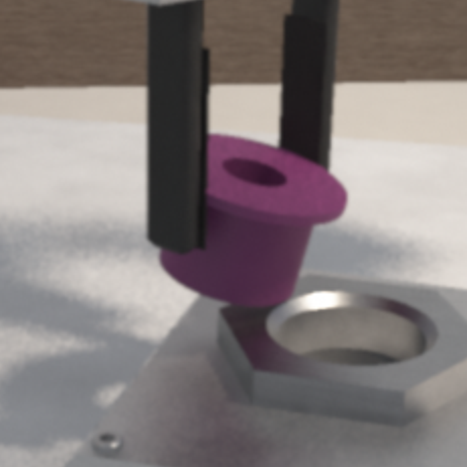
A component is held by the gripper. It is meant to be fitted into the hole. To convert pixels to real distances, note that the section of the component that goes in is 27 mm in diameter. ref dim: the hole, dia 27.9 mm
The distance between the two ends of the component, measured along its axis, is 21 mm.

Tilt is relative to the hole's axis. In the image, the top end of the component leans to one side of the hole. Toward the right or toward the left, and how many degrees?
Toward the right, 12.7°
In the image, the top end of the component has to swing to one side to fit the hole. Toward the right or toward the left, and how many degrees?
Toward the left, 12.7°
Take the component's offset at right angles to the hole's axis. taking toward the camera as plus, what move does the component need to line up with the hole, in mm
+12.4 mm
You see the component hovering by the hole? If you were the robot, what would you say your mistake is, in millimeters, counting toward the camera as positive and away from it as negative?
-12.4 mm
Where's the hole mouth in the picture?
(352, 326)
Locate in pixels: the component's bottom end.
(227, 271)
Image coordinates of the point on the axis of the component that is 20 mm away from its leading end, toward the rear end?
(253, 177)
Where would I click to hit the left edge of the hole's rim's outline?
(277, 323)
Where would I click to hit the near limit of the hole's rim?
(355, 360)
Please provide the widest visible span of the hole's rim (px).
150 px
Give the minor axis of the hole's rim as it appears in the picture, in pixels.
63 px
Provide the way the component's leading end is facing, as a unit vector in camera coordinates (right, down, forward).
[-0.28, 0.89, 0.37]
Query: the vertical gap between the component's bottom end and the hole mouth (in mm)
4.8 mm
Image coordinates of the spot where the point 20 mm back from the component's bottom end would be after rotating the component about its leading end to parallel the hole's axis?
(230, 172)
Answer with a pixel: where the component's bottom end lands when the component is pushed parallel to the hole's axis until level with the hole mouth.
(226, 294)
